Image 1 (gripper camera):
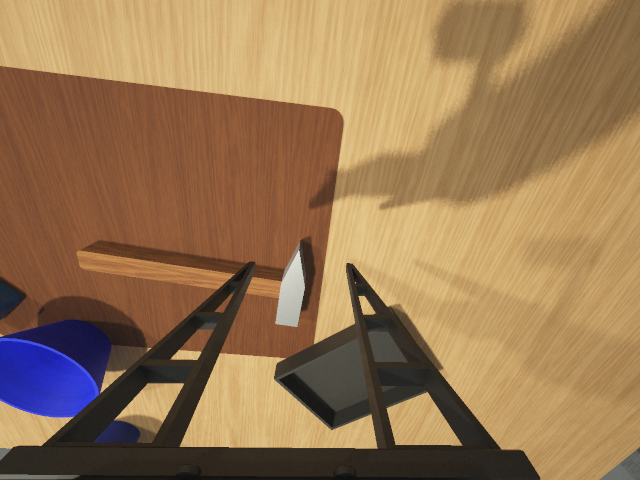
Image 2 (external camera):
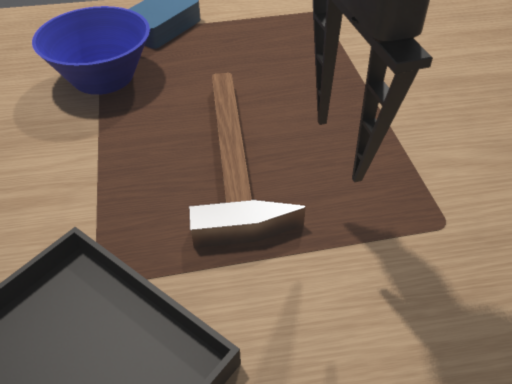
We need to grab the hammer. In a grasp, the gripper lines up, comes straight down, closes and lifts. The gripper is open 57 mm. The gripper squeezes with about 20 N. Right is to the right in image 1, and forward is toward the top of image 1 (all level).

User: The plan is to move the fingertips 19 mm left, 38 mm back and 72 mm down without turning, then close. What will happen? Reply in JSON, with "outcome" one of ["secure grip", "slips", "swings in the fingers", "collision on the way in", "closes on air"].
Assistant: {"outcome": "secure grip"}

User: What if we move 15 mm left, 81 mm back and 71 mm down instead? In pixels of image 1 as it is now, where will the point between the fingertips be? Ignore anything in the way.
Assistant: (293, 298)

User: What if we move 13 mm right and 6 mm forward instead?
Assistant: (322, 257)

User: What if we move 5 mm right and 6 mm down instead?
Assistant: (309, 261)
